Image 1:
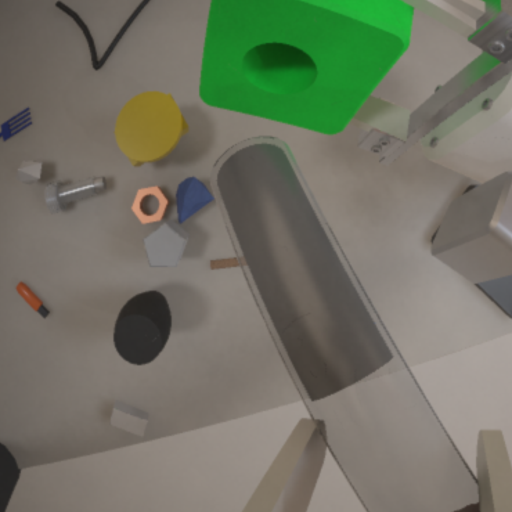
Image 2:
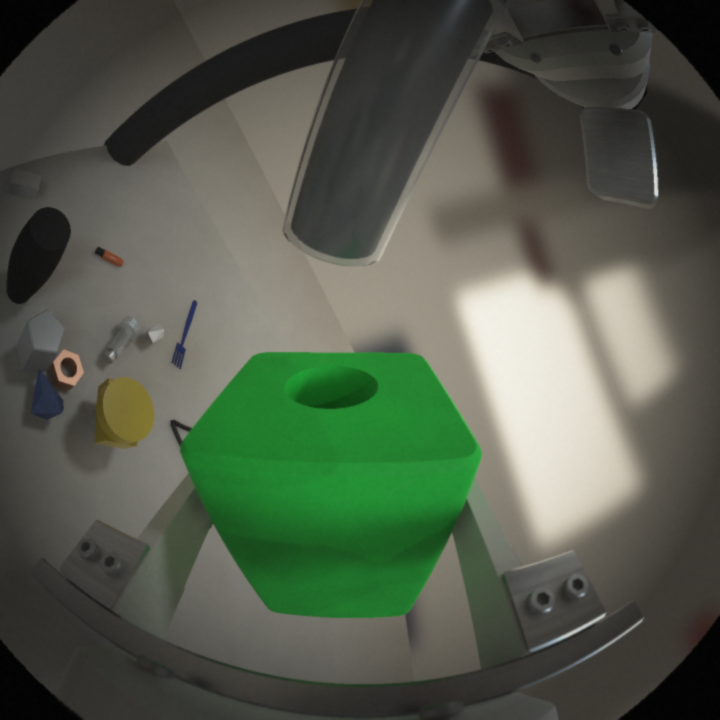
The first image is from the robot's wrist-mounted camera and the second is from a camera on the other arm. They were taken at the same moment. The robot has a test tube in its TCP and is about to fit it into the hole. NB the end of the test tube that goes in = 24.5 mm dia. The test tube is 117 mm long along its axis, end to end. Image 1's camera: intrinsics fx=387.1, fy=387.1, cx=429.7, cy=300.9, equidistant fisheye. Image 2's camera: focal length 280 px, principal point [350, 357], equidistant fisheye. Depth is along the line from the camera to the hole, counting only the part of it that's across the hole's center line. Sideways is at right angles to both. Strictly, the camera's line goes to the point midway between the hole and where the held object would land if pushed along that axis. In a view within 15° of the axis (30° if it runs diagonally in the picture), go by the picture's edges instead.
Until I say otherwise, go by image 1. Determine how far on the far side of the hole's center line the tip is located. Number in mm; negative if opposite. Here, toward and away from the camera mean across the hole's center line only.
-0.6
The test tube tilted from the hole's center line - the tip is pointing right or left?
left
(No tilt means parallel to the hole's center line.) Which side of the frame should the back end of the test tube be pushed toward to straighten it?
Left
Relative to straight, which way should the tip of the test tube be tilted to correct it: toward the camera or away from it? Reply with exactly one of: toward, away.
toward
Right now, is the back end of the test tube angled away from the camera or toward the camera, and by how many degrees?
Toward the camera, 20.3 degrees
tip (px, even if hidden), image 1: [250, 167]
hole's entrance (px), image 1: [279, 70]
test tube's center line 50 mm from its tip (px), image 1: [322, 323]
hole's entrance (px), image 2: [331, 384]
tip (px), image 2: [332, 240]
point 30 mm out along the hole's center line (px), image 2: [329, 271]
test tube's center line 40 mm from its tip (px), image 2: [396, 79]
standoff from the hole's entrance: 37.6 mm
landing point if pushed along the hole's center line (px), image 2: [333, 384]
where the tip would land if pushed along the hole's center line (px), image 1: [279, 69]
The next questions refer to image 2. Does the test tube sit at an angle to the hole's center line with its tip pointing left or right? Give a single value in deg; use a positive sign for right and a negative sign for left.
-16.7
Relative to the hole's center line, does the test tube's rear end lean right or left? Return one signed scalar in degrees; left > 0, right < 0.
-16.7
